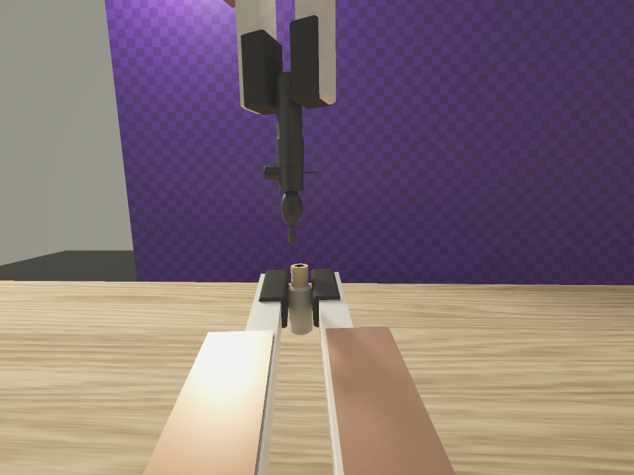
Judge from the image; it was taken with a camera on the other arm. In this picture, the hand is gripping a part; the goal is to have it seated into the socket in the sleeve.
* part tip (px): (292, 242)
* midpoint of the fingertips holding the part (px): (287, 106)
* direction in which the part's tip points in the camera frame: [0.01, 0.99, 0.16]
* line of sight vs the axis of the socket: 76°
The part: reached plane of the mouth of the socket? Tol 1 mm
no
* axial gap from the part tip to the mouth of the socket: 10.9 mm
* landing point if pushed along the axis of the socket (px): (293, 268)
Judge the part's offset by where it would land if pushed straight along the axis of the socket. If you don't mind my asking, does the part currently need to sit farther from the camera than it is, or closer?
farther
